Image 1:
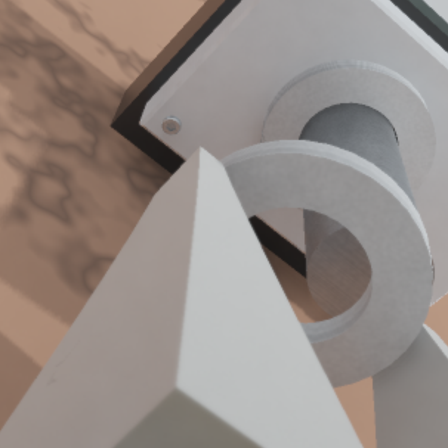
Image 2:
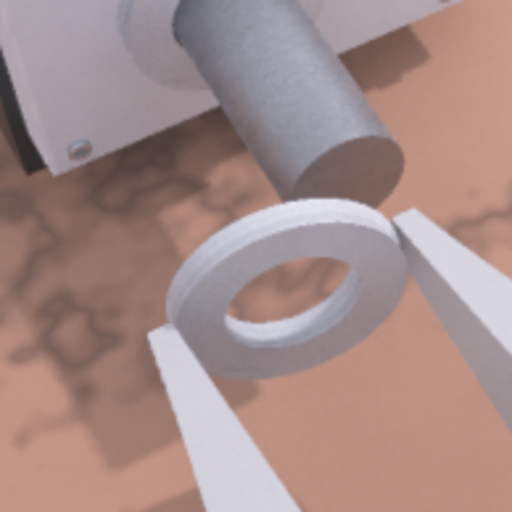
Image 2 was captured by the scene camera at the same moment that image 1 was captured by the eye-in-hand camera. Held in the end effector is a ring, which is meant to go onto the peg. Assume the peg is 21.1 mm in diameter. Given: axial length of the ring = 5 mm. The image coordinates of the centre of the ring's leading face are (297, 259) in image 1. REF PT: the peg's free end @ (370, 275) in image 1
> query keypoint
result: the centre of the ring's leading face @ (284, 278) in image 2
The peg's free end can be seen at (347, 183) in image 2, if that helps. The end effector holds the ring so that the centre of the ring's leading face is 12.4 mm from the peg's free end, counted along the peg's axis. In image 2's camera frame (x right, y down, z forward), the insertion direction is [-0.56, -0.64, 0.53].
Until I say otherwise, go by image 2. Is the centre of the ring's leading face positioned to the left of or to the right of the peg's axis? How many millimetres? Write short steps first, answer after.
Leading end at (284, 278), peg at (347, 183)
Gap along the axis ≈ 12.4 mm
Pushed straight on, it lands at (251, 226)
Its miss has a component of 103.7 px to the left
Scale that way ≈ 6.2 px/mm
Offset = 103.7 / 6.2 = 16.7 mm
Answer: Left, 16.7 mm
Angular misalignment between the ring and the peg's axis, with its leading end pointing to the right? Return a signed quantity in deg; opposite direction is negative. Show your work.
Leading end at (284, 278)
10 mm back along its center line: (302, 326)
If it were straight, that would be at (311, 322)
The difference has a component of 9.7 px to the left
At about 6.5 px/mm, that's 9.7 / 6.5 = 1.5 mm
Its back end leans asin(1.5 / 10) = 9° that way, so its leading end points to the right
Answer: +9
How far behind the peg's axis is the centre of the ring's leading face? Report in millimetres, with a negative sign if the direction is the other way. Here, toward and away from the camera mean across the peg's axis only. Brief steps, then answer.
Image 2: leading end at (284, 278), peg at (347, 183)
Image 1: leading end at (297, 259), peg at (370, 275)
Let g be the gap along the axis, d the offset away from image 2's camera, and s the offset to the right in image 2
s ≈ -16.7 mm
In image 2 it looks 7.2 mm out along the axis: 0.8 g + 0.6 d + 0.02 s = 7.2
In image 1 it looks -10.0 mm across the axis (right is positive): -0.65 d + 0.76 s = -10.0
Solving: g = 12.5 mm, d = -4.1 mm
Answer: -4.1
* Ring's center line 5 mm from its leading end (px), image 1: (294, 276)
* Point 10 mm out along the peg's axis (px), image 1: (377, 314)
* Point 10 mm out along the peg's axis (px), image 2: (374, 224)
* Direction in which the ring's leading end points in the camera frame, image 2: [-0.43, -0.69, 0.58]
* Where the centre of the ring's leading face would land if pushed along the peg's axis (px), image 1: (295, 214)
